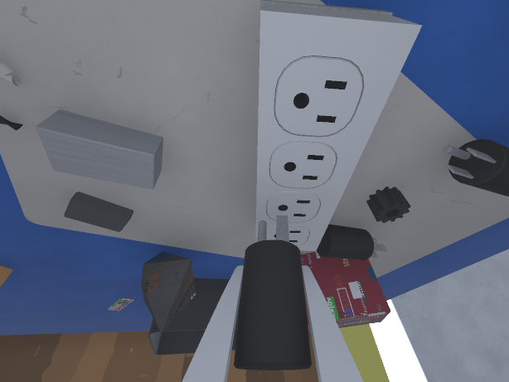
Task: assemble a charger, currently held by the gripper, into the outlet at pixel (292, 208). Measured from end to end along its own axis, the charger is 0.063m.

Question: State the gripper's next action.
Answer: Twist the charger 4.1° clockwise, as seen from its tail end. Shift the charger 12.1 mm right and 3.1 mm to the near side. Then guide it straight in.

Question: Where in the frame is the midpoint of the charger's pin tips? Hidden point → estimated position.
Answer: [272, 222]

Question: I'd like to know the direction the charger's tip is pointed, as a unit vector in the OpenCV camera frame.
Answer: [0.00, -0.72, 0.70]

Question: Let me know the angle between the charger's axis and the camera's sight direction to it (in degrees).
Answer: 55.5

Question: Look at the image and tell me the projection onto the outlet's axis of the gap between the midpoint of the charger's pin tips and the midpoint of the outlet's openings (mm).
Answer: 7.2

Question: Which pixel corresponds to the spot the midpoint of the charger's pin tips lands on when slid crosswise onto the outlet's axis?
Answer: [293, 218]

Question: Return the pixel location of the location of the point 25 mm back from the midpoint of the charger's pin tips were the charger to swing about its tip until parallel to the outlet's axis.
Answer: [272, 264]

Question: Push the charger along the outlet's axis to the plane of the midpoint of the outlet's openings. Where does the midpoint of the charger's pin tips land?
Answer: [272, 212]
